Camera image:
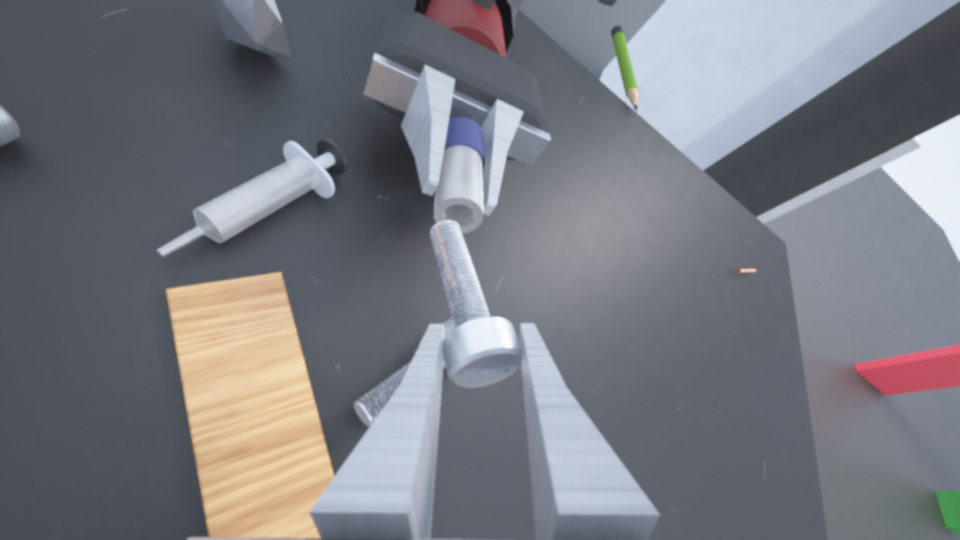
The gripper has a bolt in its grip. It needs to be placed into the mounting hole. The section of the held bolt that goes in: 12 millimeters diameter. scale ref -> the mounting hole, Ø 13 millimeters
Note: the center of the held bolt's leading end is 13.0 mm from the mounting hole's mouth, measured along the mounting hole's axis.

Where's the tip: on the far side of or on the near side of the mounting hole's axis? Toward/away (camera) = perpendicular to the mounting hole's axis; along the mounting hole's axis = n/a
near side
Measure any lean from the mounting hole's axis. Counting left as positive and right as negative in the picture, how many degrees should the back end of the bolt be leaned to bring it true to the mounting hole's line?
14°
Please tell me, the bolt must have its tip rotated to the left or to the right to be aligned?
To the right.
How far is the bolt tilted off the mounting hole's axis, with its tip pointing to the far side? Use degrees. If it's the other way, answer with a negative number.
+1
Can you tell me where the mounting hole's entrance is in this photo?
[458, 216]
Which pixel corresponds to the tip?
[444, 230]
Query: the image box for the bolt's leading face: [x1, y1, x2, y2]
[429, 219, 459, 241]
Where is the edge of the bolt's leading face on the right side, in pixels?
[459, 228]
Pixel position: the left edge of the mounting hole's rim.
[442, 215]
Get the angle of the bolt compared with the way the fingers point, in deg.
24°
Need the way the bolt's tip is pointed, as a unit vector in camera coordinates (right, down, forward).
[-0.26, -0.76, 0.60]
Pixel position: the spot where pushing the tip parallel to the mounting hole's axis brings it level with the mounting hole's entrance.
[446, 207]
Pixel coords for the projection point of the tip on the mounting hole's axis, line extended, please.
[458, 239]
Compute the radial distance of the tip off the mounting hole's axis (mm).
6.9 mm
